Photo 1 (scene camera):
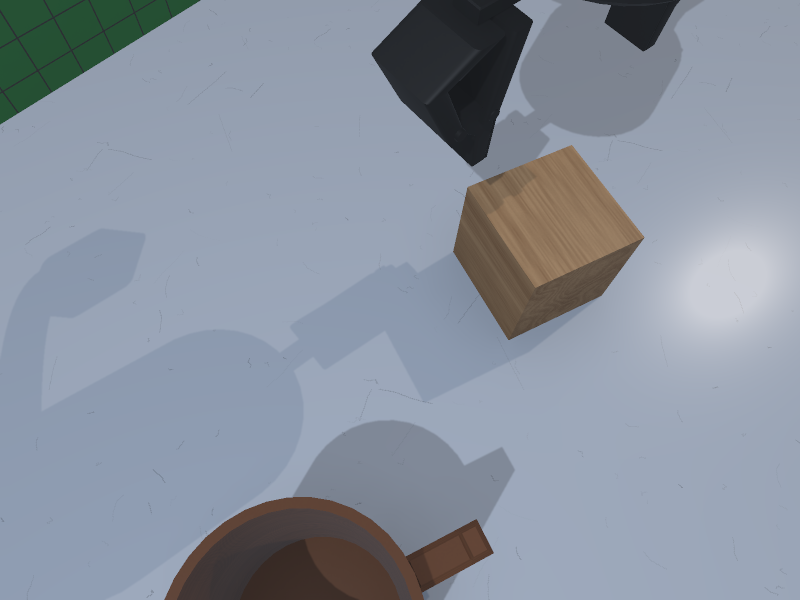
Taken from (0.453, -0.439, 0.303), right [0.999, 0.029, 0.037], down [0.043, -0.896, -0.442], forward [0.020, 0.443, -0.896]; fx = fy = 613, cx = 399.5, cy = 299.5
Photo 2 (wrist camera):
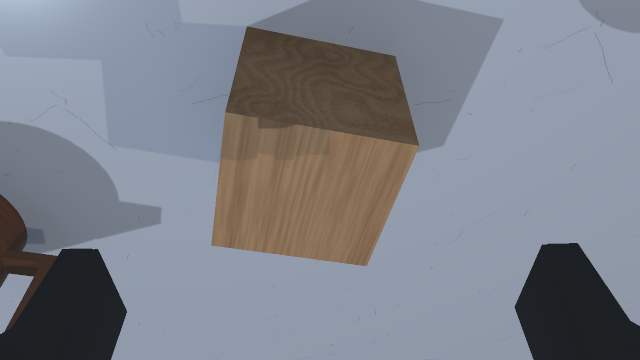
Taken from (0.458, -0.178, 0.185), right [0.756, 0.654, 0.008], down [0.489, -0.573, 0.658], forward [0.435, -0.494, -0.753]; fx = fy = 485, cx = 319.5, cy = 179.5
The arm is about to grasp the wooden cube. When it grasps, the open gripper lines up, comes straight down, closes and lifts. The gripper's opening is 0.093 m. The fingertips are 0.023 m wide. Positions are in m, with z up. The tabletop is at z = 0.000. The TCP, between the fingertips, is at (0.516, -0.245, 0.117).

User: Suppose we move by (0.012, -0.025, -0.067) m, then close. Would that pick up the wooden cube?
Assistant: Yes.

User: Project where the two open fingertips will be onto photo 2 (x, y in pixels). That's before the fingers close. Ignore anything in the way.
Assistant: (172, 178) and (426, 175)

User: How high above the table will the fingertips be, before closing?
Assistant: 0.050 m

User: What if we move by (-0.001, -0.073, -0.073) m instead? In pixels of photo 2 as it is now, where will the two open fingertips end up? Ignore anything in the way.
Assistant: (89, 218) and (314, 216)

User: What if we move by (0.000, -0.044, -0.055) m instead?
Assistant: (108, 212) and (369, 209)
